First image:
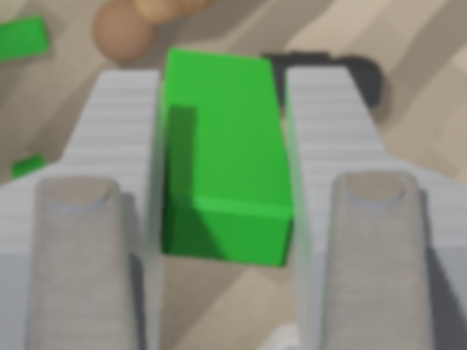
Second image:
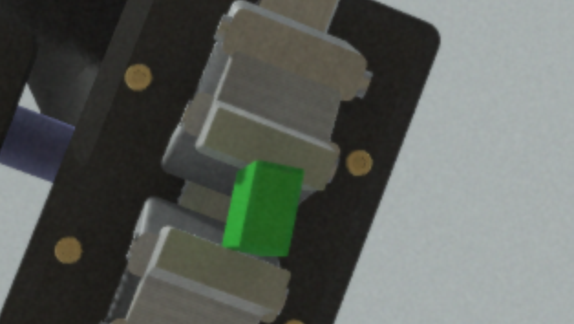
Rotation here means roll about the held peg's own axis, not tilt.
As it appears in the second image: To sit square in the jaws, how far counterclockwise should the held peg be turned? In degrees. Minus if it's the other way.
-9
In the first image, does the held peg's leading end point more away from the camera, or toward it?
away
